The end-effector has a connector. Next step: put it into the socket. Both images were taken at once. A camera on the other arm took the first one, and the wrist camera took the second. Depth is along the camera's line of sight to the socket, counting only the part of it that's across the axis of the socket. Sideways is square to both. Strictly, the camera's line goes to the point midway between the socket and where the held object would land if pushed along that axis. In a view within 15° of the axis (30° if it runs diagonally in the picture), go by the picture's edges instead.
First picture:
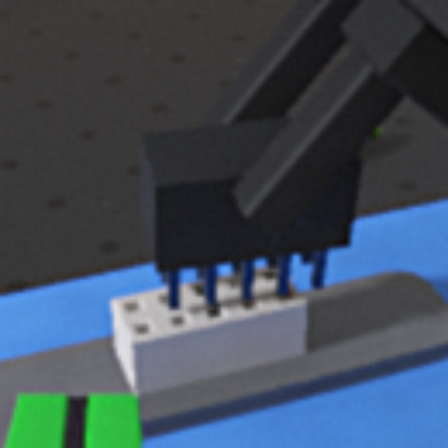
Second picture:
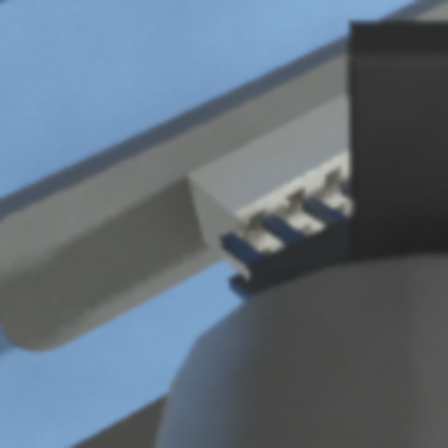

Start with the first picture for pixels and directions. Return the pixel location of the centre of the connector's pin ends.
[241, 283]

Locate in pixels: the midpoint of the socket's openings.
[209, 300]

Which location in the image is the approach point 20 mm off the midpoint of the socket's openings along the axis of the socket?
[207, 223]

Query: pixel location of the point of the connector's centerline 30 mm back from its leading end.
[248, 175]

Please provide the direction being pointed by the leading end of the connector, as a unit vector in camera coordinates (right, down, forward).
[0.01, 0.72, 0.69]

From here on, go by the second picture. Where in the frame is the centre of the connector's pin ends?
[310, 224]

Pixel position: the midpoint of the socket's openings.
[335, 197]

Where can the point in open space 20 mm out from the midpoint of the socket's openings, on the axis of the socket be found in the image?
[412, 251]

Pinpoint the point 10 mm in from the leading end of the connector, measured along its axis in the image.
[346, 246]

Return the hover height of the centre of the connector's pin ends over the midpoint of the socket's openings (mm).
2.7 mm

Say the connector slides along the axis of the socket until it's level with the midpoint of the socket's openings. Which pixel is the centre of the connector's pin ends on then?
[301, 217]

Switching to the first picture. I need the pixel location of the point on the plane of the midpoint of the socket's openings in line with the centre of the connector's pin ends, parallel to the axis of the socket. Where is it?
[241, 292]

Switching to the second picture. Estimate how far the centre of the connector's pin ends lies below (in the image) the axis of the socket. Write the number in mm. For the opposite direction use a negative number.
6.3

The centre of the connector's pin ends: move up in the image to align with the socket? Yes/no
yes

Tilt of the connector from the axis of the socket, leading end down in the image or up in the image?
down

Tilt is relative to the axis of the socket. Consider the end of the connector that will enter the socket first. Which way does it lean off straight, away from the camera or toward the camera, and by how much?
Away from the camera, 6°

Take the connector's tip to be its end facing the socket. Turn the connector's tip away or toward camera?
toward

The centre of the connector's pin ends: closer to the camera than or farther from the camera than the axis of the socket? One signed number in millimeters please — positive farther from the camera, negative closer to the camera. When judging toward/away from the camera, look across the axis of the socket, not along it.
-4.1

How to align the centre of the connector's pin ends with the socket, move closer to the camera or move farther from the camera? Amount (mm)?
farther, 4.1 mm

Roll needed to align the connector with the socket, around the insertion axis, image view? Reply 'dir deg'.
ccw 6

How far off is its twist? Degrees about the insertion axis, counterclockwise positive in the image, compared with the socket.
-6

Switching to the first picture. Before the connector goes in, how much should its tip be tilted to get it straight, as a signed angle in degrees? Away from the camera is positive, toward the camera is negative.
-7°

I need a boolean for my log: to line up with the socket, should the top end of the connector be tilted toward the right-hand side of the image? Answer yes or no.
no

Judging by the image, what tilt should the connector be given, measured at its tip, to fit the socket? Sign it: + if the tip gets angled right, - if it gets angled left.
2°
